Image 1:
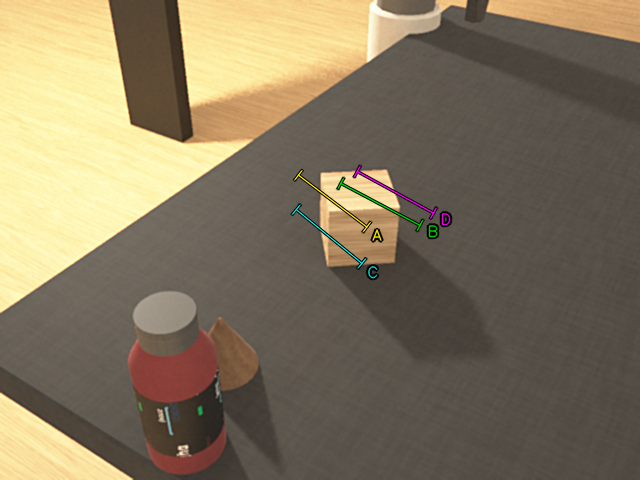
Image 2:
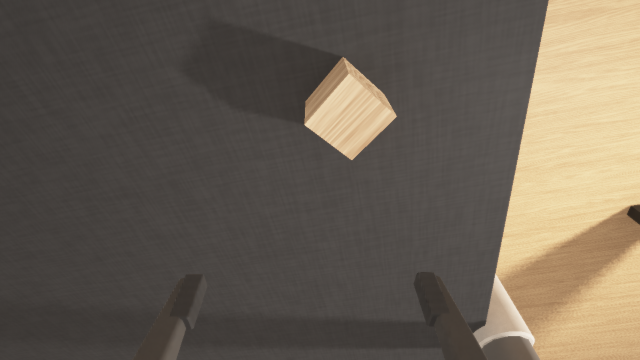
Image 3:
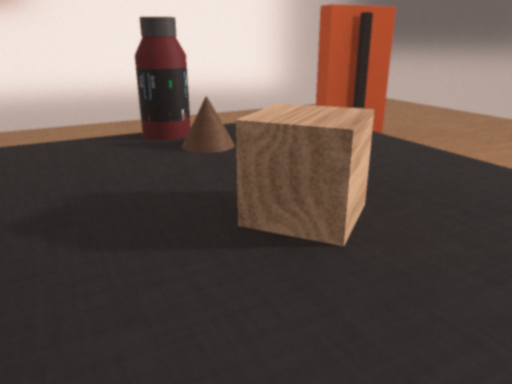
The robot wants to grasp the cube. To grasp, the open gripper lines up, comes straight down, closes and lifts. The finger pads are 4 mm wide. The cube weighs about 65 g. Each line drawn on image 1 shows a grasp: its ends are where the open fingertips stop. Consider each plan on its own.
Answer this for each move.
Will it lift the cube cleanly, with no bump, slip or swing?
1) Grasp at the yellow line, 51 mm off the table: No
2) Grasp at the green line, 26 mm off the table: No
